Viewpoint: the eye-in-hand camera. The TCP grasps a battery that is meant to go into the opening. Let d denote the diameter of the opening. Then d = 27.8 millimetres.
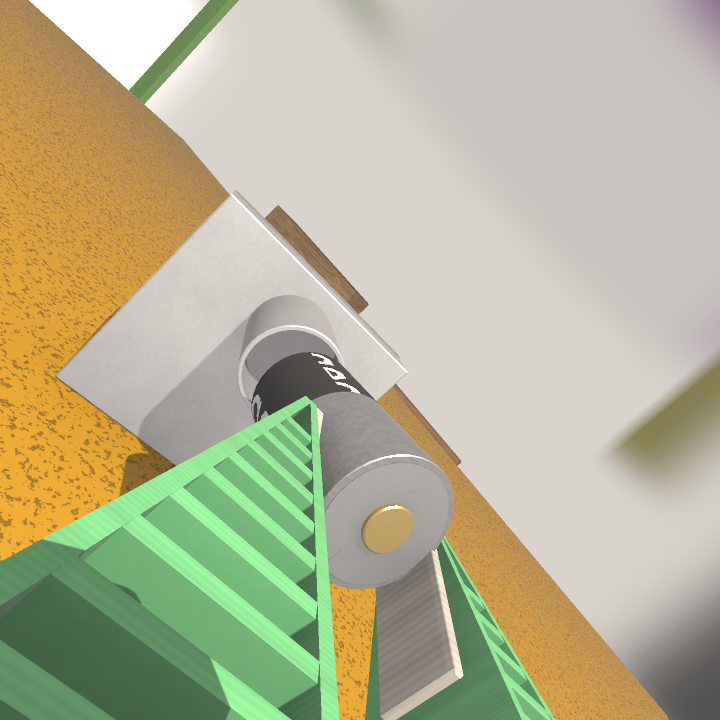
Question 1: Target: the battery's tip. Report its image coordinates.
(303,401)

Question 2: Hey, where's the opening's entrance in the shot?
(292,377)

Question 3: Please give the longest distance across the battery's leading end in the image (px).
105 px

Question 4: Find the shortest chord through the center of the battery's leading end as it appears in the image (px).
91 px

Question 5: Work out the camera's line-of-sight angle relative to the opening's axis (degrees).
21°

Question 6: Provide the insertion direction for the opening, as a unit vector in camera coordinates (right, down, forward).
[-0.15, -0.33, 0.93]

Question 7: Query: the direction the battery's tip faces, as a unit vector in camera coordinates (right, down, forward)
[-0.36, -0.34, 0.87]

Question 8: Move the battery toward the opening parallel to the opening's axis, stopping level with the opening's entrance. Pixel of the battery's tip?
(300,374)

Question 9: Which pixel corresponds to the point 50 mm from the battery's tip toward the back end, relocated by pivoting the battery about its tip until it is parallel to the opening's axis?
(318,530)

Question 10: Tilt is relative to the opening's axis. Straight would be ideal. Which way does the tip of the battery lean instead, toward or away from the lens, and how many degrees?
Toward the lens, 2°

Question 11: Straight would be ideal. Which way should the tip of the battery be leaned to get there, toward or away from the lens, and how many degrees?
Away from the lens, 2°

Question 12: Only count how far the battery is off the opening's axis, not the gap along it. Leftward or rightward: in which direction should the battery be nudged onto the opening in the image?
Leftward

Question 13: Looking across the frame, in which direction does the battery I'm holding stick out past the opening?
To the right.

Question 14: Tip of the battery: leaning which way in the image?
Left

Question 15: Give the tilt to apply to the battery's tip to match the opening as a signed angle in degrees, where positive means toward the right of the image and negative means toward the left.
+13°

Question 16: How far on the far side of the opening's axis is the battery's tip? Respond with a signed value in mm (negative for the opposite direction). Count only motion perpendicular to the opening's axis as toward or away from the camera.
-0.8

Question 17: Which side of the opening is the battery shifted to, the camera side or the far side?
The camera side, 0.8 mm.
